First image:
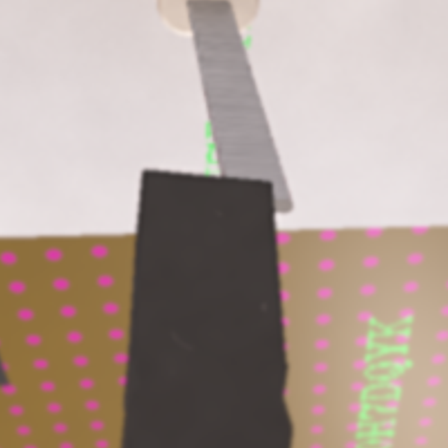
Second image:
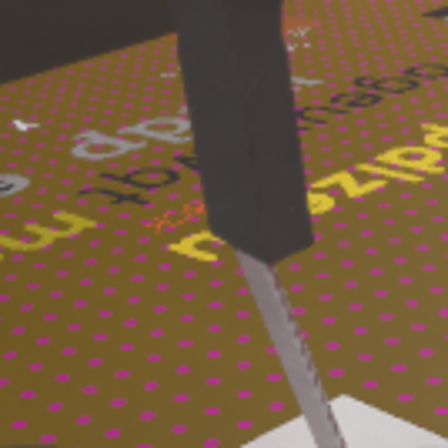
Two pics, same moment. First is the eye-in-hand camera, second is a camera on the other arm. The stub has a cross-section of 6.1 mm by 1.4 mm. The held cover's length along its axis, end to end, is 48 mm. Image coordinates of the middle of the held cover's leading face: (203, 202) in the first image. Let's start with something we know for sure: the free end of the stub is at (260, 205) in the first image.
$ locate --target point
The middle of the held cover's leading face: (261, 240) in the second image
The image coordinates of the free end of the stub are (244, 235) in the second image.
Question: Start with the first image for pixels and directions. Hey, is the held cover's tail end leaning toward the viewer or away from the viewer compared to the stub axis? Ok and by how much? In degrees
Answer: Away, 9.8°
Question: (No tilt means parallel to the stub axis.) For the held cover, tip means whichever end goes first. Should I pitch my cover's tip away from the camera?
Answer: Yes.
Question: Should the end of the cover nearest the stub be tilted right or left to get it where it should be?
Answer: left
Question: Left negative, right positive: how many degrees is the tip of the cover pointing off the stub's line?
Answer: 6.2°
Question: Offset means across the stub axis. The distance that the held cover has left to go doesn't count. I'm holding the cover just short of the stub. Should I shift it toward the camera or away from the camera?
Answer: I should shift it away from the camera.
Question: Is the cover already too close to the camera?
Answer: Yes
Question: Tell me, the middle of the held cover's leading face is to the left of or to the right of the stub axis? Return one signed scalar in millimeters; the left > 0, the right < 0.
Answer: +4.8
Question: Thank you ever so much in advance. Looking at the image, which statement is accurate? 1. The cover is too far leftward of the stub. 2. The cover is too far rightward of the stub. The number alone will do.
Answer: 1
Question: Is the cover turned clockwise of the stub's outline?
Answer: Yes.
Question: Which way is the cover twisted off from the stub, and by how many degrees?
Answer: Clockwise, 2.1°
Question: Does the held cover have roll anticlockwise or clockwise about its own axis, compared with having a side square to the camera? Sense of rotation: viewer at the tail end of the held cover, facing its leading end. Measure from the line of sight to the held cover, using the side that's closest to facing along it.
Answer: Clockwise
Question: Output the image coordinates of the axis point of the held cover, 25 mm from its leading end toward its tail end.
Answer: (204, 425)
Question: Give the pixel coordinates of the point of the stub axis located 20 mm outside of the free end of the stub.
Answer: (292, 332)
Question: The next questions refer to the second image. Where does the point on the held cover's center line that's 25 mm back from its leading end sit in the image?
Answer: (227, 23)
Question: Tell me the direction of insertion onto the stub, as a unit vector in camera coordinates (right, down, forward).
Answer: [0.32, 0.79, 0.53]
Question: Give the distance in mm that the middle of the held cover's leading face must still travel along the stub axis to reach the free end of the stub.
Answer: 1.7 mm
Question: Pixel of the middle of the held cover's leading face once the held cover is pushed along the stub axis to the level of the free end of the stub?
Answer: (266, 252)
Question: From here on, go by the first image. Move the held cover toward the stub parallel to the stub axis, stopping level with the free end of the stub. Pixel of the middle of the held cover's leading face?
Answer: (202, 193)
